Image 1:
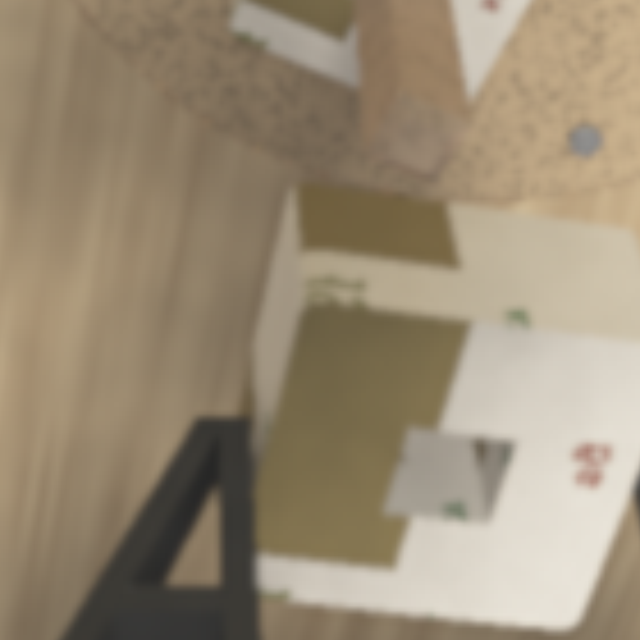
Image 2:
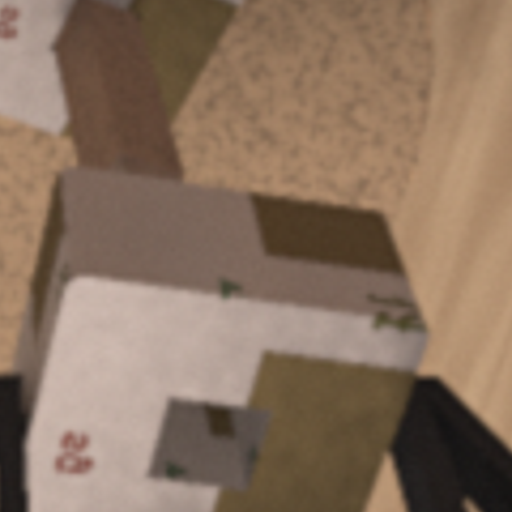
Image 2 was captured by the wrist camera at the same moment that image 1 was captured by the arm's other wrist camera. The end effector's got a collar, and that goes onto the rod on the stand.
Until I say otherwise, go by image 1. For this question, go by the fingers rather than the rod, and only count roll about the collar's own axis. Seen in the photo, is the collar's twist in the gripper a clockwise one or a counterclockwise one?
It's a clockwise twist.
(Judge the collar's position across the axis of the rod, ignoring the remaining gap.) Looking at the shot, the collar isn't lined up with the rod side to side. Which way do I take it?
Right
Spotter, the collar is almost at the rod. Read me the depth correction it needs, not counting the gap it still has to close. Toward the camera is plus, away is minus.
+4 mm
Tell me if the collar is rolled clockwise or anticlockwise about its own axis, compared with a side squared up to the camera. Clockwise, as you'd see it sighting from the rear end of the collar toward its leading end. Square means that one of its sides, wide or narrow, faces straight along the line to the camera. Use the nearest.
clockwise
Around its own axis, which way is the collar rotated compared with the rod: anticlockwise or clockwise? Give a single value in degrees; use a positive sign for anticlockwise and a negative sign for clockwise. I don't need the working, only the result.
14
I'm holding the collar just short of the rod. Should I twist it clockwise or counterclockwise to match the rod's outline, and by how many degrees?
Clockwise, 14 degrees.
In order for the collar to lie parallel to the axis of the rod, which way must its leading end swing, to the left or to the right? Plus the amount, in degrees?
right, 3°
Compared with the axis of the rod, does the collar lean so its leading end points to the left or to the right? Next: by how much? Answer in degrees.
left, 3°
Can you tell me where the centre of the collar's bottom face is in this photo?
(427, 350)
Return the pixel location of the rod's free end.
(418, 146)
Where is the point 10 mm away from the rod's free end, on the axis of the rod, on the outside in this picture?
(425, 207)
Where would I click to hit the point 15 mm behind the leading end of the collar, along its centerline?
(449, 475)
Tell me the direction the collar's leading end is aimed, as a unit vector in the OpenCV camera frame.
[0.00, -0.50, 0.87]
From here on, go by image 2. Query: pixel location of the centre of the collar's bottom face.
(186, 322)
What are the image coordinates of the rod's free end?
(138, 200)
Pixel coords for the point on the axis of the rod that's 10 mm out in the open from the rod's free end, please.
(153, 259)
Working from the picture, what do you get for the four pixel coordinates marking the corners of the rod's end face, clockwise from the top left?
(127, 174), (169, 189), (148, 225), (107, 210)
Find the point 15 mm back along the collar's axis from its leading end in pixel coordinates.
(208, 443)
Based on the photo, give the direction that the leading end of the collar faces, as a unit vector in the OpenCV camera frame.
[0.00, -0.50, 0.87]
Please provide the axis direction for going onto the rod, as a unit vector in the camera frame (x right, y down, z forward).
[-0.05, -0.50, 0.86]
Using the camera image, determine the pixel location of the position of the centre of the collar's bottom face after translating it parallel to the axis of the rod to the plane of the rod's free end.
(144, 165)
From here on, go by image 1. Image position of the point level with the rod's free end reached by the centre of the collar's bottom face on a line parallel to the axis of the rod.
(411, 183)
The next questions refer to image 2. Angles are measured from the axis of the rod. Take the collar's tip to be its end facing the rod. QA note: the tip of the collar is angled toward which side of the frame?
Right
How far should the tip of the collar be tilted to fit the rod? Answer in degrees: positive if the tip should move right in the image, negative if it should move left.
-3°
